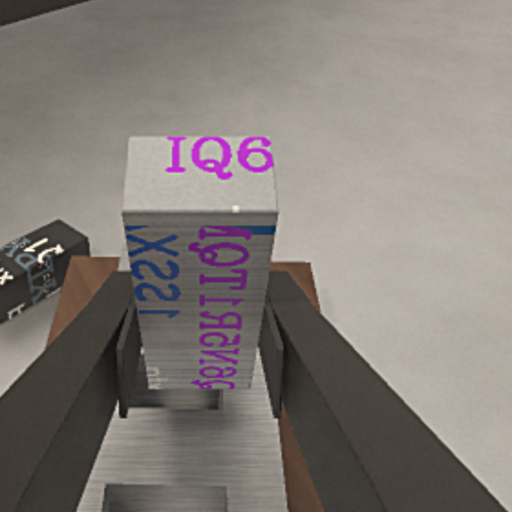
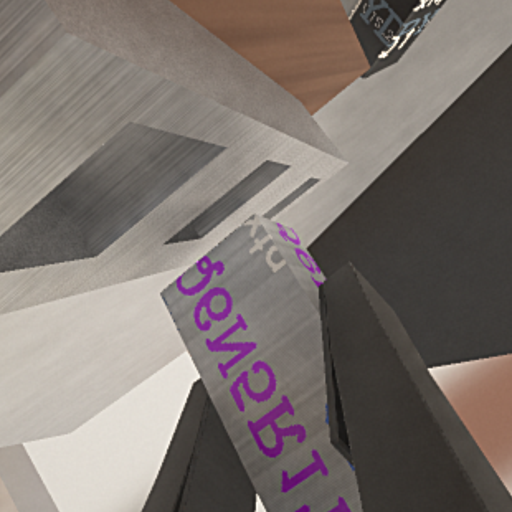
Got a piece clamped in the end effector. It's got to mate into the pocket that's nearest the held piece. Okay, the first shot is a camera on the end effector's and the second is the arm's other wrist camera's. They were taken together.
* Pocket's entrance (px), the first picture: [172, 380]
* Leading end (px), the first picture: [200, 358]
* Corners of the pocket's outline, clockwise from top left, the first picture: [125, 352], [221, 355], [223, 410], [118, 407]
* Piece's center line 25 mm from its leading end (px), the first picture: [200, 299]
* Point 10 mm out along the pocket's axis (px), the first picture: [172, 351]
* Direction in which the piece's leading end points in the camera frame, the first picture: [0.00, 0.59, 0.81]
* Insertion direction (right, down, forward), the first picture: [-0.02, 0.79, 0.62]
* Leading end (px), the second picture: [228, 258]
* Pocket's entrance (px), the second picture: [230, 203]
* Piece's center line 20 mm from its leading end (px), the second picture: [283, 354]
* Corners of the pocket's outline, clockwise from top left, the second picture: [162, 245], [266, 159], [291, 166], [201, 238]
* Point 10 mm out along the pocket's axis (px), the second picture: [261, 247]
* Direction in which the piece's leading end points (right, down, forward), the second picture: [-0.50, -0.73, 0.47]
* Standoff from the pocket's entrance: 7.9 mm
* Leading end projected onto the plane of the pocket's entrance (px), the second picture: [204, 224]
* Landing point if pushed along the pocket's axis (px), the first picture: [199, 380]

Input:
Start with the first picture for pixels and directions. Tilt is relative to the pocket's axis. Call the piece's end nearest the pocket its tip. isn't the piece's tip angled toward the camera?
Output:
no

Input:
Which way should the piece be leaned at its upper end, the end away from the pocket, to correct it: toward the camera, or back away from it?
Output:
Back away from it

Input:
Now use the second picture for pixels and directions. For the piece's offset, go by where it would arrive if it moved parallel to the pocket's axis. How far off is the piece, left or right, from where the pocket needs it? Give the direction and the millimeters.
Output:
6.2 mm left
